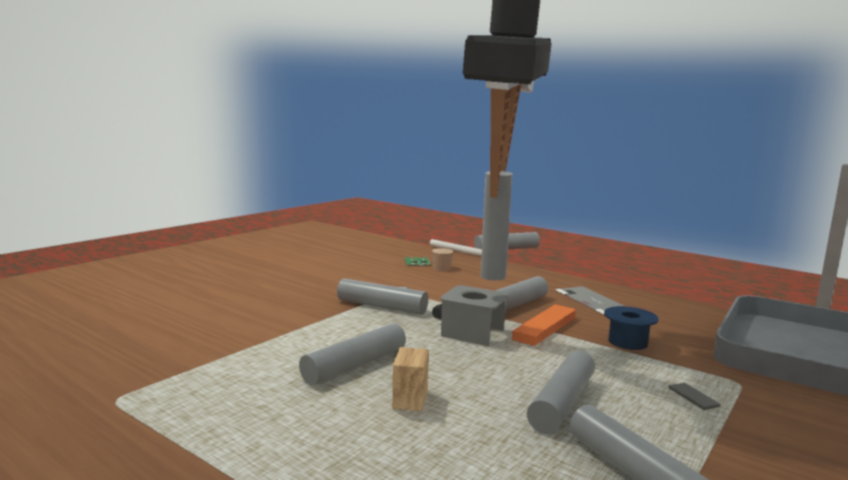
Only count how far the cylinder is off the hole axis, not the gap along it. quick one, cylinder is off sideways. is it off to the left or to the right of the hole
to the right
